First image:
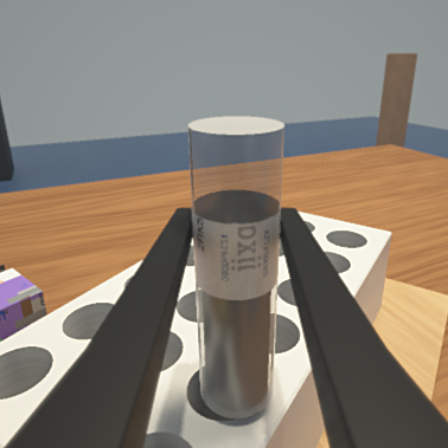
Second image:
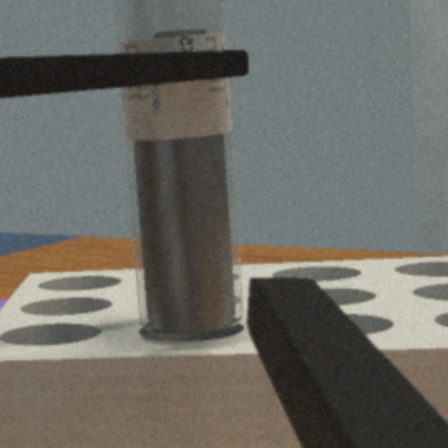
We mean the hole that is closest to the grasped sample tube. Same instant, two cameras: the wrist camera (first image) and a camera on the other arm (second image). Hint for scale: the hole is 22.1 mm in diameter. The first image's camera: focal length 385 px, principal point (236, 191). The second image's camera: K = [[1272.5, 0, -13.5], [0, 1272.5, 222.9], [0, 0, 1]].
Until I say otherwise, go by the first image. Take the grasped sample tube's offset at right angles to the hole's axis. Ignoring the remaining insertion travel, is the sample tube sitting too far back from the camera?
No.
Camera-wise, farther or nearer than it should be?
Nearer
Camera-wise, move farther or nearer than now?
Farther
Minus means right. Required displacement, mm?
4.1 mm
